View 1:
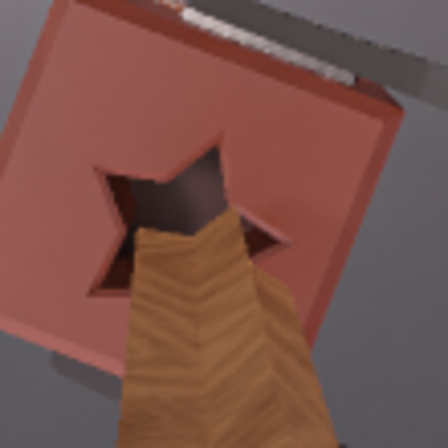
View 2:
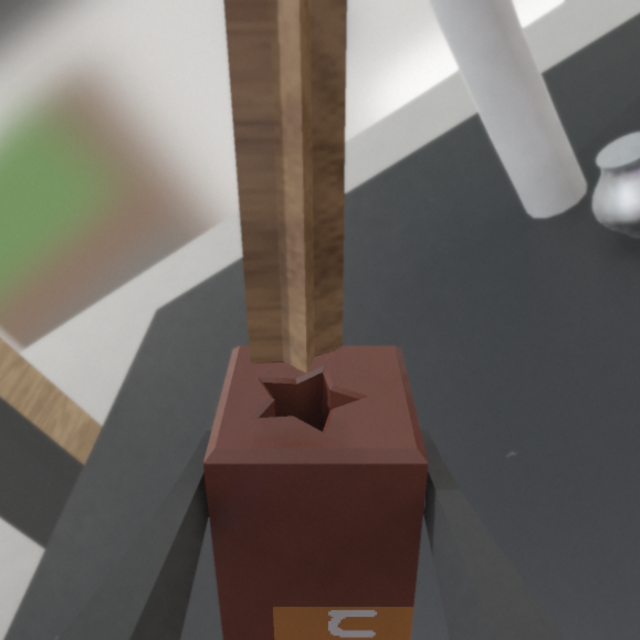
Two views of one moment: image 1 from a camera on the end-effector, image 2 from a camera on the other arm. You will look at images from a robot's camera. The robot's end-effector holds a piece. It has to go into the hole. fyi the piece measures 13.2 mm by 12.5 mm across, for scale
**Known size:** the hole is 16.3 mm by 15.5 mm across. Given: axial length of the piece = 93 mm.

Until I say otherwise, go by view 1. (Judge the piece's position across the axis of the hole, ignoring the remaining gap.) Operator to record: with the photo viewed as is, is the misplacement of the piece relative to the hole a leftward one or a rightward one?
Rightward

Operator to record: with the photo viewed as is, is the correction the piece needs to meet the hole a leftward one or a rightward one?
Leftward

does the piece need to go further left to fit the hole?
yes

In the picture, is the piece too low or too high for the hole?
It's too low in the picture.

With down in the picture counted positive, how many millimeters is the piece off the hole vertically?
2 mm

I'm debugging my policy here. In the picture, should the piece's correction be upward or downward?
Upward

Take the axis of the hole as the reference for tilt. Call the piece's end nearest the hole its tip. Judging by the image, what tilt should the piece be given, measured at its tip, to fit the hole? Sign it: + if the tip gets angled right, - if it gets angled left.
2°
